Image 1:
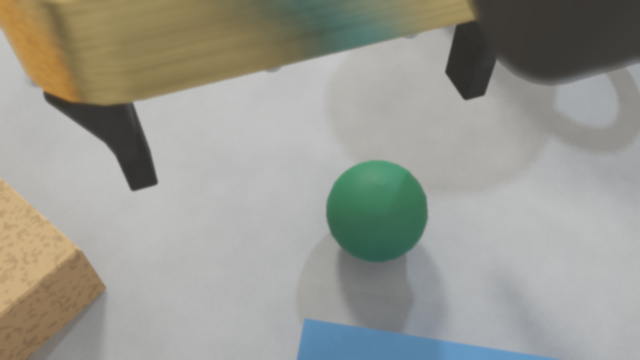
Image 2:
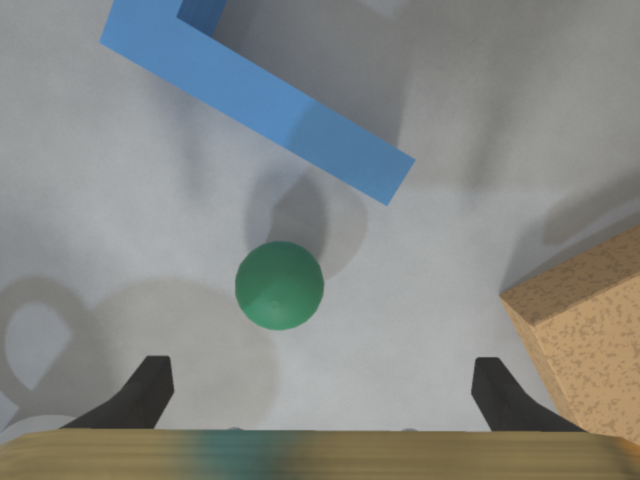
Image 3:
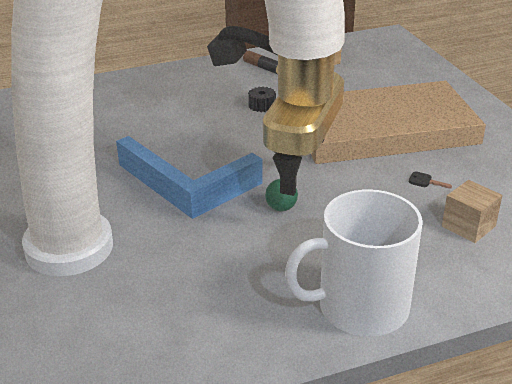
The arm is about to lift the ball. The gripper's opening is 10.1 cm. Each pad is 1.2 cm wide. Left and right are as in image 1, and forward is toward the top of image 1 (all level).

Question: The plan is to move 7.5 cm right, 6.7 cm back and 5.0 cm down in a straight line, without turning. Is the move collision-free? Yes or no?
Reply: No
